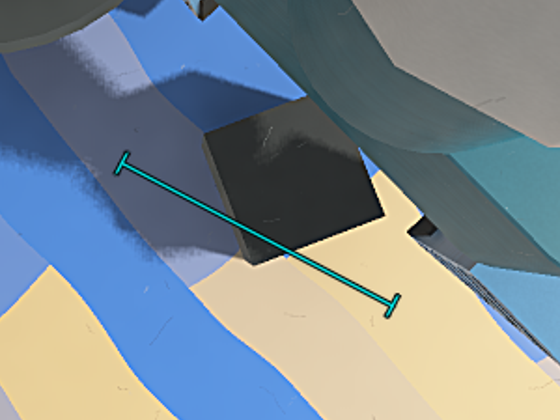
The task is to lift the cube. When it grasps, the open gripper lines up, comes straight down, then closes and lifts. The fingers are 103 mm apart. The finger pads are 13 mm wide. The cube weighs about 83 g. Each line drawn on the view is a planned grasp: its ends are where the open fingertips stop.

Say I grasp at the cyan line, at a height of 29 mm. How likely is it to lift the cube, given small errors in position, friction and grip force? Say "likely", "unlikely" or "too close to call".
unlikely
